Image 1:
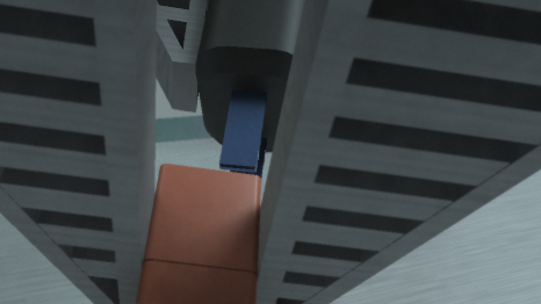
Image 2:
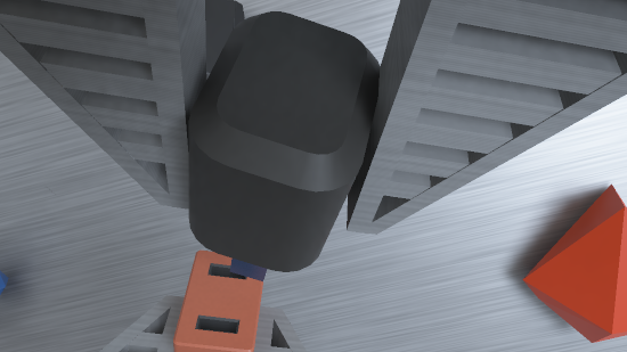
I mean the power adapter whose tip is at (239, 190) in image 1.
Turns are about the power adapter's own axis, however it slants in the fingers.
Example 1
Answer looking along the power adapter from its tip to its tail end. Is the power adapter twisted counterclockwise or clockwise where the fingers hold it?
counterclockwise

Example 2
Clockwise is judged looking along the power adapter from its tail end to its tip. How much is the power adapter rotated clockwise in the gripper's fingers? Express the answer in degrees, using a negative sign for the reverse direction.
9

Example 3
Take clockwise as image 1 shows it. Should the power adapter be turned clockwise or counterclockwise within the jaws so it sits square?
clockwise

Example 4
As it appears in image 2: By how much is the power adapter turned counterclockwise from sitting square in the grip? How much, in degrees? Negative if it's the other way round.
-9
